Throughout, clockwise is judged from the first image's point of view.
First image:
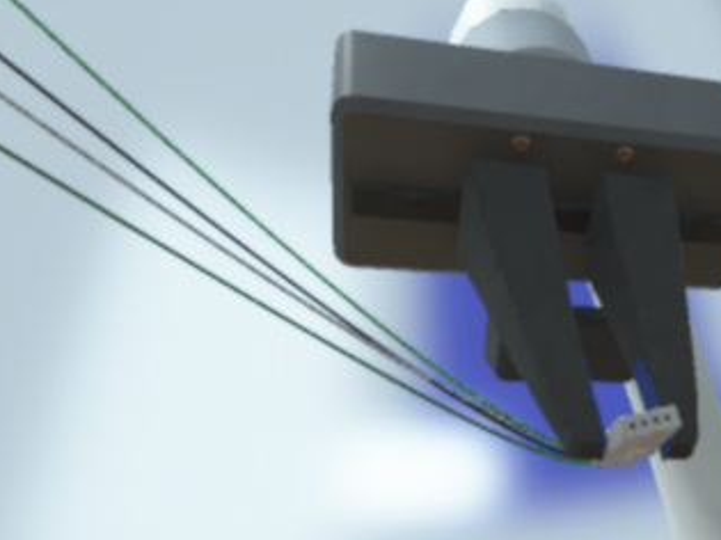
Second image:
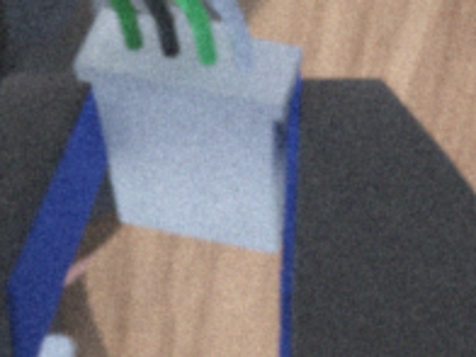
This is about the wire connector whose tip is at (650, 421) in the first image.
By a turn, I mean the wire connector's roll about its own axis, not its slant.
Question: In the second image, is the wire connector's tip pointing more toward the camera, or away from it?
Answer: away
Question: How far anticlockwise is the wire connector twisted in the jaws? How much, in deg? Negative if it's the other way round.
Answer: 13
